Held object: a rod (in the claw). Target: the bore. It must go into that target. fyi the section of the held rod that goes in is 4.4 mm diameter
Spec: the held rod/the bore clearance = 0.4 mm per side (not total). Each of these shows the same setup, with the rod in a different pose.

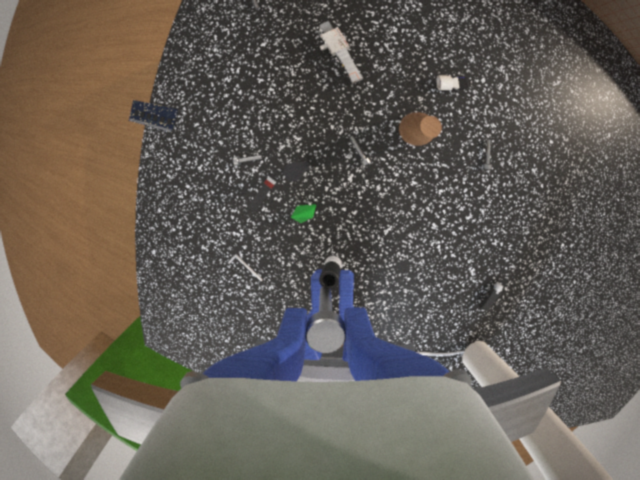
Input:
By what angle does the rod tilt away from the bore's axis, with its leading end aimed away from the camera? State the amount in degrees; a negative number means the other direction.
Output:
3
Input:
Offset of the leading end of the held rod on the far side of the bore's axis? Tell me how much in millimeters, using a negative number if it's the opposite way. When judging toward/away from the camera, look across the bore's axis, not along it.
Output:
4
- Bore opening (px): (328, 280)
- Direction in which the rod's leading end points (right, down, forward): [0.02, -0.18, 0.98]
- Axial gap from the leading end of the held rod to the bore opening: 1 mm

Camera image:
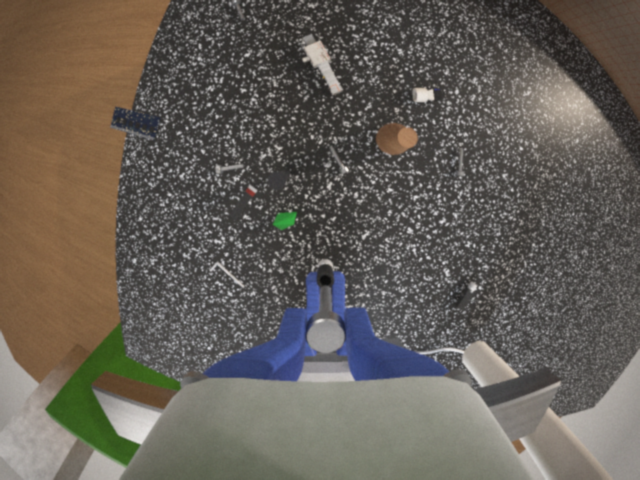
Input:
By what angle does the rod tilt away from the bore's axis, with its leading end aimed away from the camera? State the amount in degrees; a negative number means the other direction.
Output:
0
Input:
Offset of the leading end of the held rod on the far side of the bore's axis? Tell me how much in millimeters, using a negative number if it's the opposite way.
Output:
0
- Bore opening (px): (325, 280)
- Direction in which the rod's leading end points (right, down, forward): [0.02, -0.18, 0.98]
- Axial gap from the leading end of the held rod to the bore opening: 12 mm

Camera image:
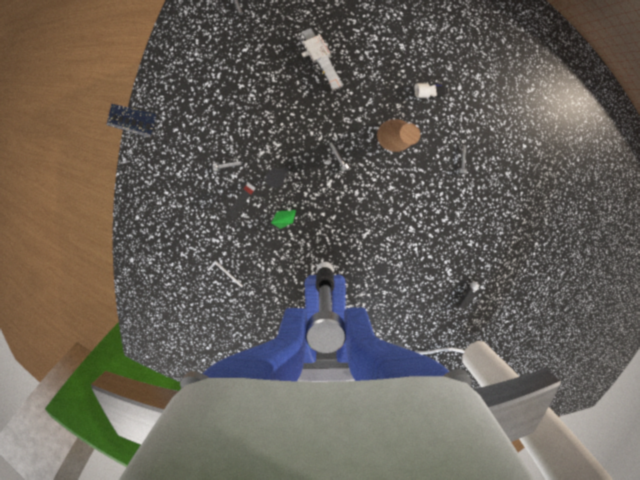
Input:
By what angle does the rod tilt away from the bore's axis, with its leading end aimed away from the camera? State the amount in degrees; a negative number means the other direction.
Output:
0
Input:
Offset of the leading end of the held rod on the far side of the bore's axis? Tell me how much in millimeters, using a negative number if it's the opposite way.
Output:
0
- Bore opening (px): (325, 285)
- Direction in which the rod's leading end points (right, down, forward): [0.01, -0.19, 0.98]
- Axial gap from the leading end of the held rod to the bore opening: 4 mm

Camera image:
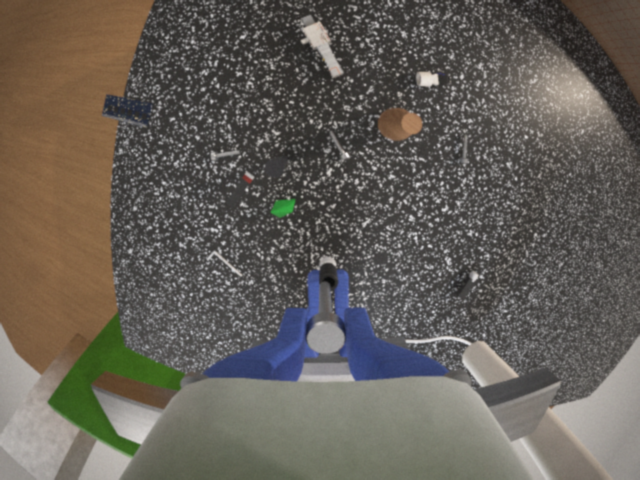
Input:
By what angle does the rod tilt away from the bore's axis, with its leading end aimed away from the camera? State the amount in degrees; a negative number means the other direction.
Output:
0
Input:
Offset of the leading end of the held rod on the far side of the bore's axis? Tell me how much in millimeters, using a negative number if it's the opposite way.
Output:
0
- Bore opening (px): (328, 282)
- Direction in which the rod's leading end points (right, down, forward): [0.01, -0.25, 0.97]
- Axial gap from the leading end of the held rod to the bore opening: 4 mm

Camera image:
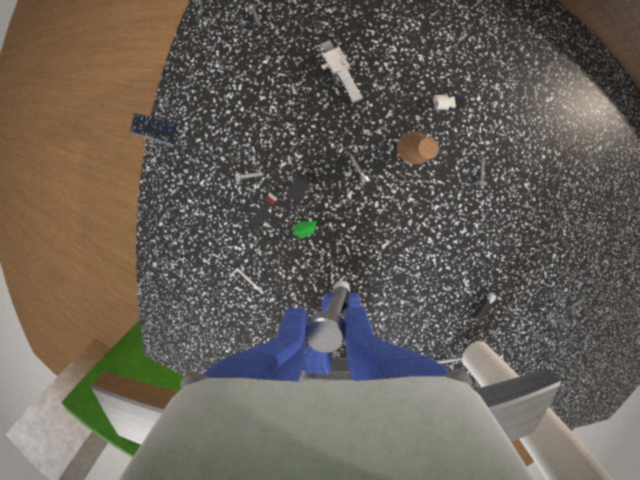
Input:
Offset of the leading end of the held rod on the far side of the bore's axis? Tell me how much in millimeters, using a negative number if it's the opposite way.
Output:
-11
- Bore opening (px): (340, 305)
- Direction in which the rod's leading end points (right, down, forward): [0.21, -0.18, 0.96]
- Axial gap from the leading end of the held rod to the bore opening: 9 mm

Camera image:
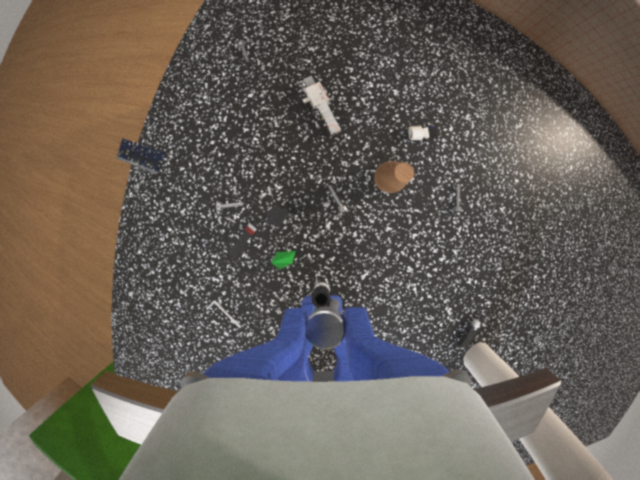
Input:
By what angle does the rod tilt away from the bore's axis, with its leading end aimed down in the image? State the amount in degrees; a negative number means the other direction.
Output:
1
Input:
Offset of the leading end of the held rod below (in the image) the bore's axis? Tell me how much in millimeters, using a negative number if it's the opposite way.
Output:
1
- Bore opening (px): (321, 299)
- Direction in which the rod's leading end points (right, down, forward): [0.13, 0.02, 0.99]
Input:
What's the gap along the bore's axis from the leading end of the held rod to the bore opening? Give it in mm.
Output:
Can't tell exactly when looking along the axis: roughly 0 to 9 mm. A look from the side would settle it.

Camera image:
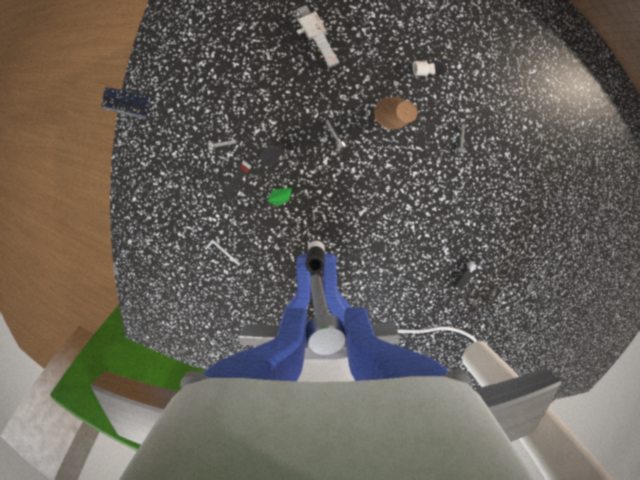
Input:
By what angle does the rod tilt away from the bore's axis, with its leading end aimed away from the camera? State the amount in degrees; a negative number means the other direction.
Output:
-5
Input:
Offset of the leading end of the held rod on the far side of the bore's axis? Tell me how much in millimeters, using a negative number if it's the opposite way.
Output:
3
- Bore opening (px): (314, 265)
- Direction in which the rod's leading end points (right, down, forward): [-0.10, -0.36, 0.93]
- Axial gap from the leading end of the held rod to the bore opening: 8 mm

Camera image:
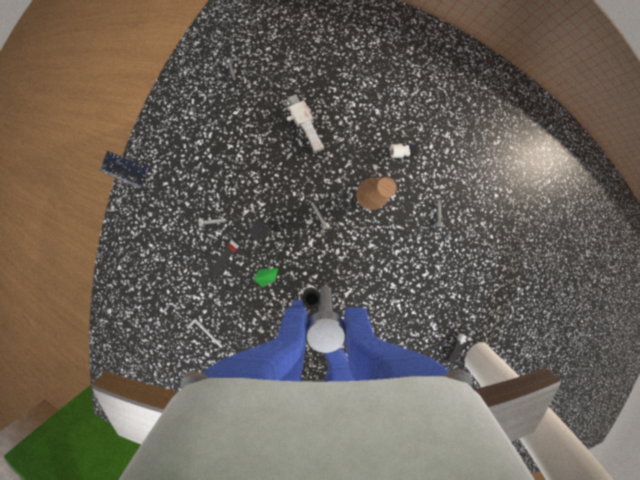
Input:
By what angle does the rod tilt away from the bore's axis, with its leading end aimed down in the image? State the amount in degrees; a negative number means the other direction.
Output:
-17
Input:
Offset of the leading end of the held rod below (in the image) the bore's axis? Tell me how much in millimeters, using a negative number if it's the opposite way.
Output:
-4
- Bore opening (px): (311, 299)
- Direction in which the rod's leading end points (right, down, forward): [0.02, -0.18, 0.98]
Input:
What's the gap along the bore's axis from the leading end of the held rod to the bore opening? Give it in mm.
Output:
Can't tell exactly when looking along the axis: roughly 0 to 6 mm. A look from the side would settle it.
